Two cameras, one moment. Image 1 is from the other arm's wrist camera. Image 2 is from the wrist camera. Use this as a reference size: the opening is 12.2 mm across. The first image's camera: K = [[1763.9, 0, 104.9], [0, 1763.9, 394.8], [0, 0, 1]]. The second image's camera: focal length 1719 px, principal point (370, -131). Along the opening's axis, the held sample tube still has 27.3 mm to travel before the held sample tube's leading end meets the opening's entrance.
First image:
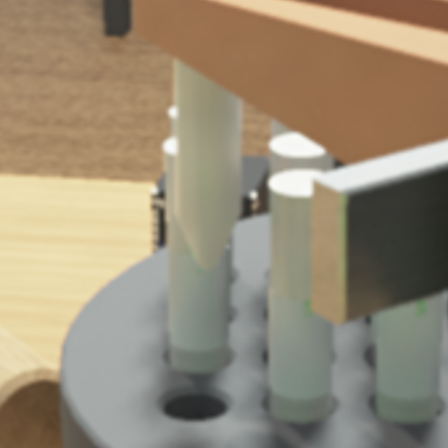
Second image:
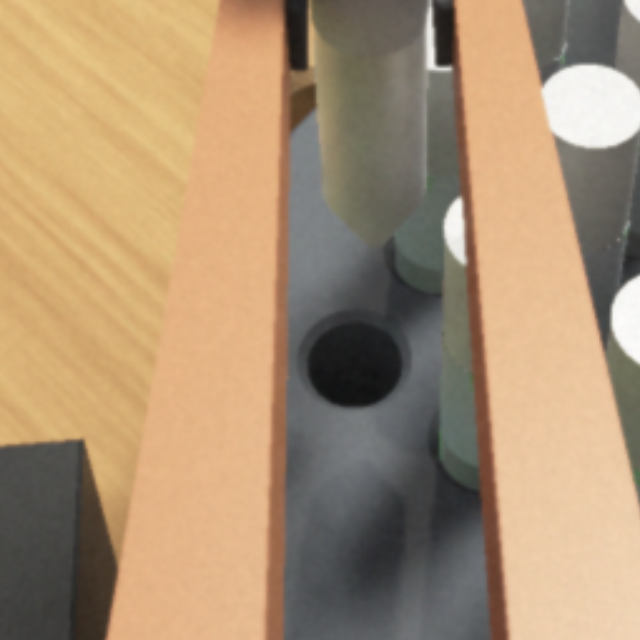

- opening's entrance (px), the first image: (195, 403)
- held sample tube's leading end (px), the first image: (208, 266)
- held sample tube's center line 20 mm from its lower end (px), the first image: (208, 162)
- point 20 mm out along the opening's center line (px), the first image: (193, 306)
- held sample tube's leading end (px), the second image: (375, 236)
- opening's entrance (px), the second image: (354, 359)
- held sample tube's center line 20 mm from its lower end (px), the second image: (372, 131)
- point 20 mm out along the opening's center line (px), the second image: (350, 269)
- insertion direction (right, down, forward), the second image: [0.02, 0.73, 0.69]
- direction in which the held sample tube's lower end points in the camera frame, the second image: [0.02, 0.71, 0.70]
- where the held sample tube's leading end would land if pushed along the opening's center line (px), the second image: (378, 362)
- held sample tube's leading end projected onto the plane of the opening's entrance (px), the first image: (210, 399)

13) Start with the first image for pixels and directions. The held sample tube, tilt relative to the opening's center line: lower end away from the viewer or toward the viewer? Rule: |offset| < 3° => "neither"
neither

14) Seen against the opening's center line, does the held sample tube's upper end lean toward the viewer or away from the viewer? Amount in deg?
1° toward

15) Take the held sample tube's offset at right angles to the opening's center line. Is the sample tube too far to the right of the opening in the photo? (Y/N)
Y

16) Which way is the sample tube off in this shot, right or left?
It's off to the right.

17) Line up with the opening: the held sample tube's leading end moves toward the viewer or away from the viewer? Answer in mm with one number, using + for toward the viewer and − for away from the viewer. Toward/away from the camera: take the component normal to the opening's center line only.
1
